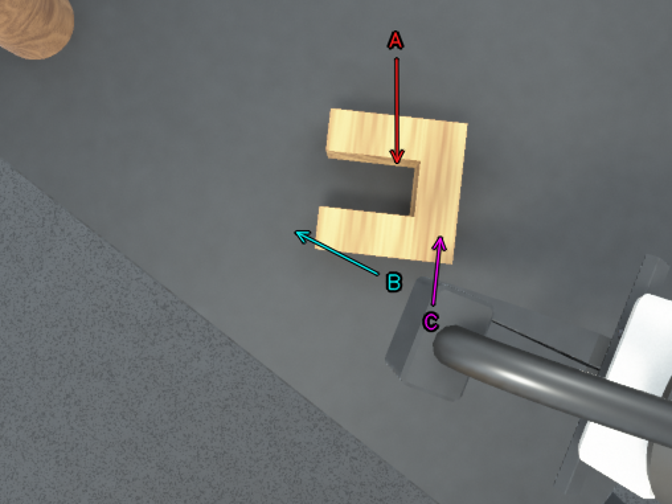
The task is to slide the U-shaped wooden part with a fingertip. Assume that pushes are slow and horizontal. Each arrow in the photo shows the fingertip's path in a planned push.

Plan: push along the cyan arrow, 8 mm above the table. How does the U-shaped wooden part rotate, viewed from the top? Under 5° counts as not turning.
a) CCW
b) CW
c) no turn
b
